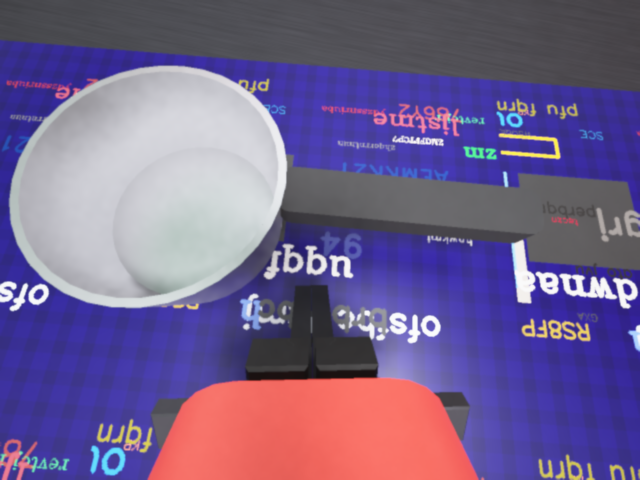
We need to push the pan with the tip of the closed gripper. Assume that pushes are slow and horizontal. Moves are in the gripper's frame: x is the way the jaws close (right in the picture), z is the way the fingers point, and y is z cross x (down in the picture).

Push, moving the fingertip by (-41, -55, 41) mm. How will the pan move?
It slides, and turns counterclockwise by about 30° (seen from above).

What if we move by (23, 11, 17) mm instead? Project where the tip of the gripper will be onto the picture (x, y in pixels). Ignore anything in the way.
(353, 303)
